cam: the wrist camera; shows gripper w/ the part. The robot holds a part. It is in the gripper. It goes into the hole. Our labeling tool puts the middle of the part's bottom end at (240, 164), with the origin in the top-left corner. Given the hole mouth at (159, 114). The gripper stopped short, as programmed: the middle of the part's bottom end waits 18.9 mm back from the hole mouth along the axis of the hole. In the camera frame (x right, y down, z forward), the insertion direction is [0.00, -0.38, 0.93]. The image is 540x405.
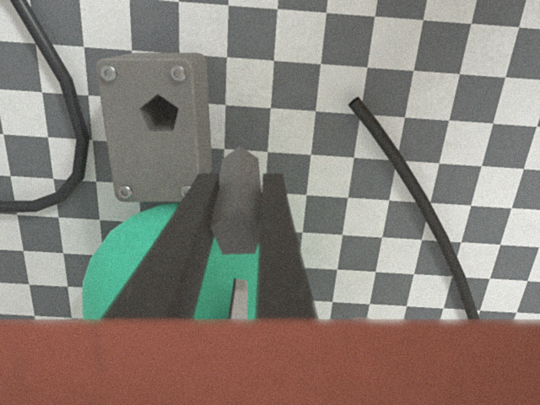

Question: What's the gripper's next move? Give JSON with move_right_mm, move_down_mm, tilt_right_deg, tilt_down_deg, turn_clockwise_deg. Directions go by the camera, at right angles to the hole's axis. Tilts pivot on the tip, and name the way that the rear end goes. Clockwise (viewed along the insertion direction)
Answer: {"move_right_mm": -33.9, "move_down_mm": -15.2, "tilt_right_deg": -3, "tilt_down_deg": -1, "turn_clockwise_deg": 0}

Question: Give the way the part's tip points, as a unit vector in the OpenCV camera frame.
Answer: [-0.05, -0.39, 0.92]

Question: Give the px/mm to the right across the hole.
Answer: 2.4

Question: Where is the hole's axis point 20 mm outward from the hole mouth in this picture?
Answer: (146, 125)

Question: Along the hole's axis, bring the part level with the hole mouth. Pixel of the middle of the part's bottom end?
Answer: (243, 151)

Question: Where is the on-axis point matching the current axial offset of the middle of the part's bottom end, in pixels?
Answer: (147, 124)
